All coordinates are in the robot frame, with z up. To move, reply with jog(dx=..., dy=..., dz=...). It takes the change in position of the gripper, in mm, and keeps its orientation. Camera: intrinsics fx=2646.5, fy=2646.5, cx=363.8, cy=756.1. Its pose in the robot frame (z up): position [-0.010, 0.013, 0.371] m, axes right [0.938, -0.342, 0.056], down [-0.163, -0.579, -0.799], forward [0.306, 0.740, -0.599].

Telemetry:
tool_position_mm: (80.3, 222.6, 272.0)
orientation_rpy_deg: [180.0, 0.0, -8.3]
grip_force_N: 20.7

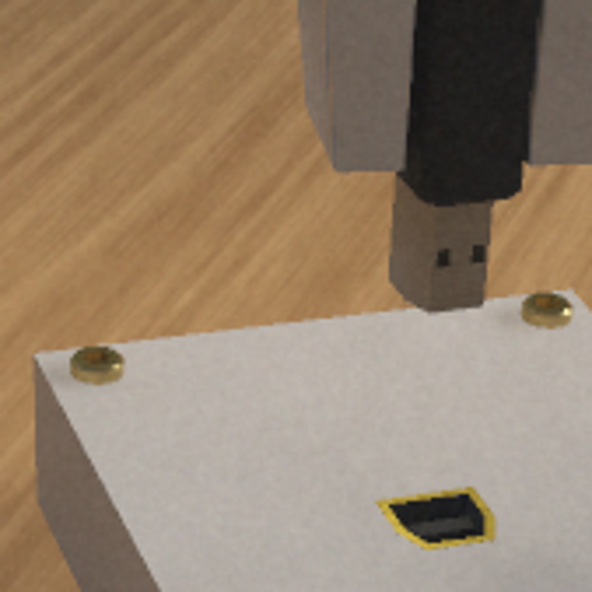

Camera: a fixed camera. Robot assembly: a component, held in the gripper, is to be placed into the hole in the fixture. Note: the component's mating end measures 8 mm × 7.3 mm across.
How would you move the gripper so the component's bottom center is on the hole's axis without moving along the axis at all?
jog(dx=0.1, dy=-4.5, dz=0.0)

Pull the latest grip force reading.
20.7 N
